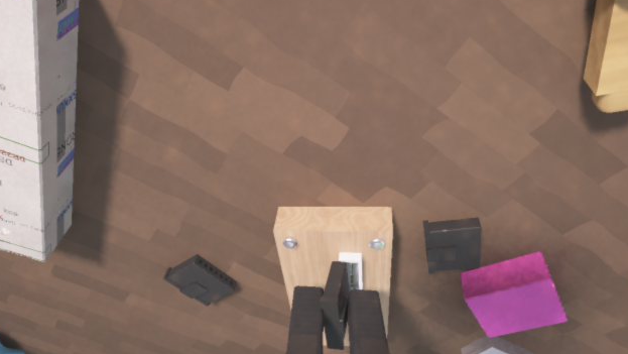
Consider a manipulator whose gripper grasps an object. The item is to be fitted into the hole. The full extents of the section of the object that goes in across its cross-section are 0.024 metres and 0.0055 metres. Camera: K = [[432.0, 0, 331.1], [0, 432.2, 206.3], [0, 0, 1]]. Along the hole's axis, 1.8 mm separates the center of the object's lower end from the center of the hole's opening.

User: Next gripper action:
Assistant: Tilt the object's rear end 6.9° to the right and 6.6° further from the camera, pivoting on its leading end. Roll it 3.0° clockwise, as seen from its rear end. Shift the object 3.6 mm to the right and 1.4 mm further from the camera. Then push it straight in.

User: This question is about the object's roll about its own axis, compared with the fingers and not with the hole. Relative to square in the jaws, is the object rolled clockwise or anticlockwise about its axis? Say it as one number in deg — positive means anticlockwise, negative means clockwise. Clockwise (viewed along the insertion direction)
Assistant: +10.5

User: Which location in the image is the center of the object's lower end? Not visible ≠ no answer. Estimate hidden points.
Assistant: x=341, y=283

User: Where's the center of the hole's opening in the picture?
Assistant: x=351, y=282

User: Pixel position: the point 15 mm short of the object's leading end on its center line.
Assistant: x=334, y=314

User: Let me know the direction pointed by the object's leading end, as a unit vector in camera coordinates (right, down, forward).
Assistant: [0.19, -0.59, 0.78]

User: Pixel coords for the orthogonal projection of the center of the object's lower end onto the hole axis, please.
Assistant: x=351, y=286

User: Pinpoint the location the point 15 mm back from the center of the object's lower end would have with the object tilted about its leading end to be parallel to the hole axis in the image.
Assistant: x=339, y=317

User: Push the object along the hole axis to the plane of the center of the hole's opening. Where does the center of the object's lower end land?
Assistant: x=342, y=279
